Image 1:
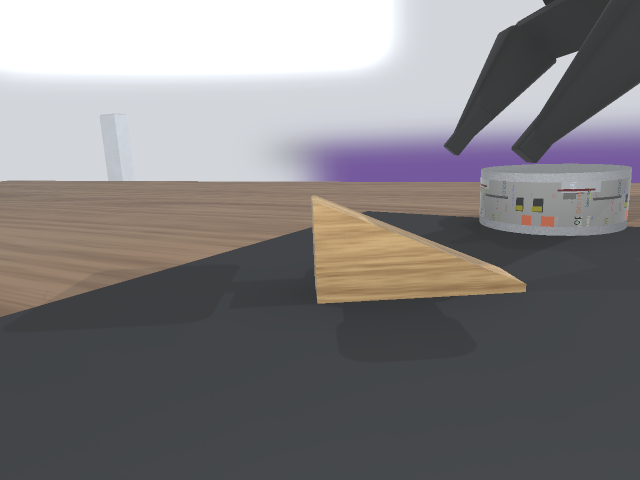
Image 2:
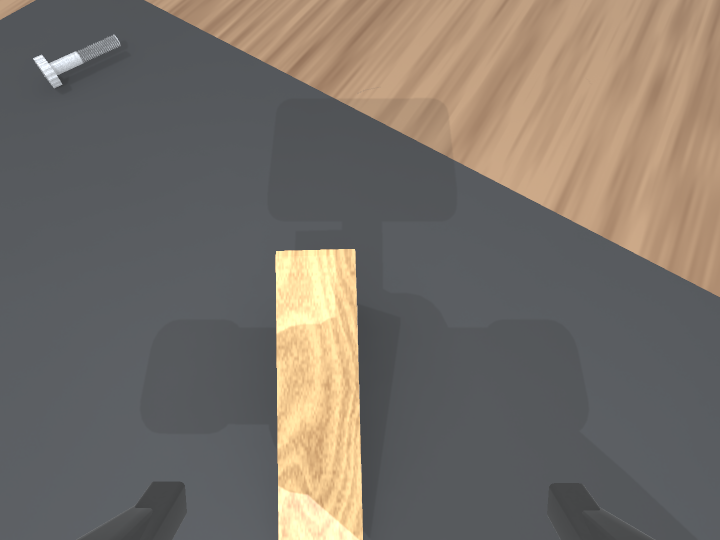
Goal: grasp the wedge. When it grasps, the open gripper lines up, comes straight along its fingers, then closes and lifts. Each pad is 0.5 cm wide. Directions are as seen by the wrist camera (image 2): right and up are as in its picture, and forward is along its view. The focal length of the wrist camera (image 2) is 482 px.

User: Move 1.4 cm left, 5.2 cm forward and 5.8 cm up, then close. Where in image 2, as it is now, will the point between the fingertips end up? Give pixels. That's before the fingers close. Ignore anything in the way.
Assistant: (318, 231)

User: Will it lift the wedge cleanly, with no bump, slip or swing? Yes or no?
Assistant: No

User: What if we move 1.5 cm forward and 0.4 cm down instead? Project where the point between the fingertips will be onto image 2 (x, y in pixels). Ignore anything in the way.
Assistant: (365, 487)

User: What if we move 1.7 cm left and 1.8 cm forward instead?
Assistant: (293, 461)

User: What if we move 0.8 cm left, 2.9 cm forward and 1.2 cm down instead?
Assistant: (332, 490)

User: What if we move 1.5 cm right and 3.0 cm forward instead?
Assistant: (421, 445)
